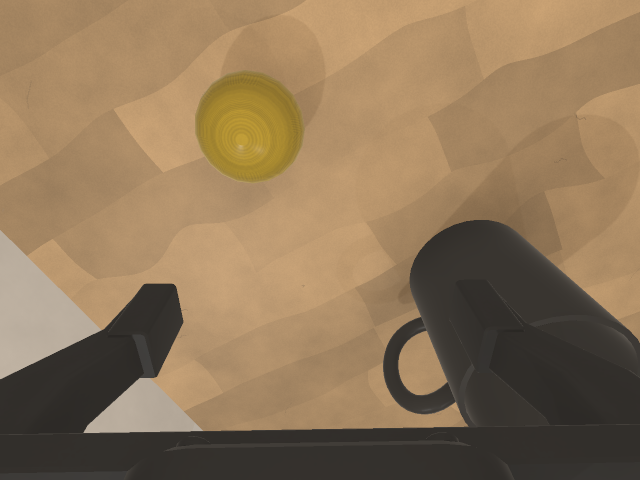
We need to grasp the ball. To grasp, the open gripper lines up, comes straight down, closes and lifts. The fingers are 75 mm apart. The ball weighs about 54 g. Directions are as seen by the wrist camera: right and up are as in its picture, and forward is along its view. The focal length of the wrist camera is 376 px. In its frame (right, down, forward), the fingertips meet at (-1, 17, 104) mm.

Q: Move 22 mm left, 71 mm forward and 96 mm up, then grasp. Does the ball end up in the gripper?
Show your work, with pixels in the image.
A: Open fingertips: (190, 71) and (351, 70)
Their height above the table: 37 mm
Way in: clear.
The fingers overlap it by 8 mm from their tips.
They only catch its edge, so the first finger pushes it aside.
Answer: No
